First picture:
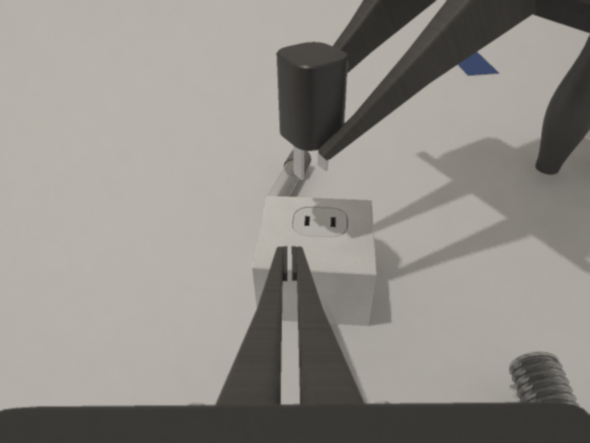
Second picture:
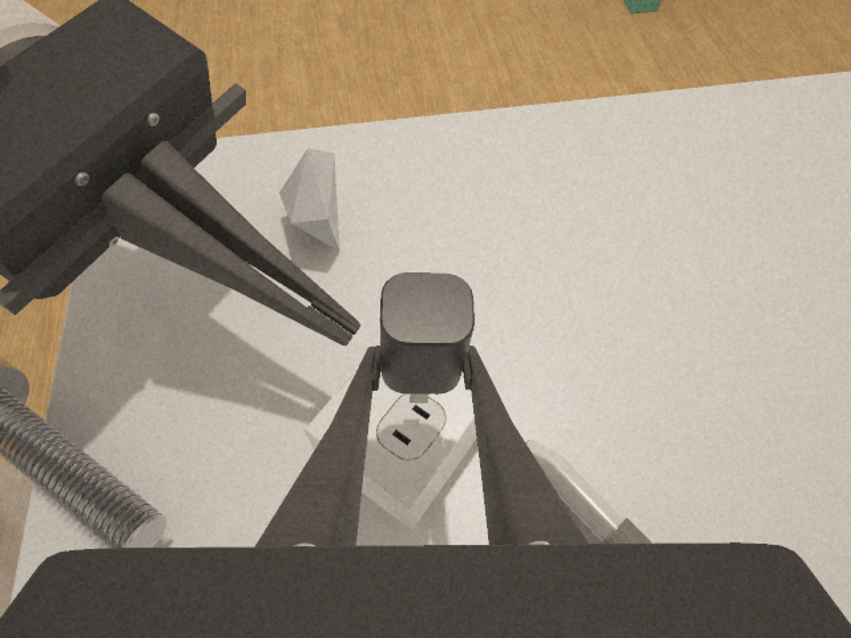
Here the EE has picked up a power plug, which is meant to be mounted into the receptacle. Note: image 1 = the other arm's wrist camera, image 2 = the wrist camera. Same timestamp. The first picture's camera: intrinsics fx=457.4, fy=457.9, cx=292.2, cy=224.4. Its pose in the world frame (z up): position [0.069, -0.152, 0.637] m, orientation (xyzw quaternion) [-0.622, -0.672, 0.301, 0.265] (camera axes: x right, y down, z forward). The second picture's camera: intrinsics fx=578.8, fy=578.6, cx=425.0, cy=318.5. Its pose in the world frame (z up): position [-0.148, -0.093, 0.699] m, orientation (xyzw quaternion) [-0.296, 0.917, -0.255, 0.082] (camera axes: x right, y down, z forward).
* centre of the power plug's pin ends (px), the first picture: (311, 172)
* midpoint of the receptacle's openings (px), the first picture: (320, 221)
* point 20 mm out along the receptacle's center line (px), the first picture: (321, 189)
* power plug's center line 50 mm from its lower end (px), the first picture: (311, 60)
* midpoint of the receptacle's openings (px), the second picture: (411, 424)
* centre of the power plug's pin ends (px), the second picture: (418, 384)
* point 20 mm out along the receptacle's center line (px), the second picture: (410, 404)
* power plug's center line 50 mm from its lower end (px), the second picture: (426, 312)
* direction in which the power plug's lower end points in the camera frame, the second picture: [-0.06, 0.49, 0.87]
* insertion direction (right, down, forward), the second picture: [0.00, 0.52, 0.86]
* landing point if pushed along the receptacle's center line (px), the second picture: (419, 415)
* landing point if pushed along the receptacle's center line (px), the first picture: (310, 220)

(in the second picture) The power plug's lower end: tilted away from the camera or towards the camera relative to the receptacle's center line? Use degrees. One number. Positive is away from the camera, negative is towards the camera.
2

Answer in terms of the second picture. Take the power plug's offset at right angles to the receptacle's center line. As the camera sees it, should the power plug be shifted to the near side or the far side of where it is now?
the near side

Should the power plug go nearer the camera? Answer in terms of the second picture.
Yes

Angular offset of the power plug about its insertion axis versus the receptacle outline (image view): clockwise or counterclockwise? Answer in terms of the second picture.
counterclockwise

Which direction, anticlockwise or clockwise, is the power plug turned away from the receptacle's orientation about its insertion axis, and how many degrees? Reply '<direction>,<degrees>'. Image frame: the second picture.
anticlockwise,36

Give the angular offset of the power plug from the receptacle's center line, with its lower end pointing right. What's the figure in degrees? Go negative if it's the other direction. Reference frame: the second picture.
-3

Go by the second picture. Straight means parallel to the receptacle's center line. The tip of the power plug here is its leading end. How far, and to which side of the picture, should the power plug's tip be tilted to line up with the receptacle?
3° to the right
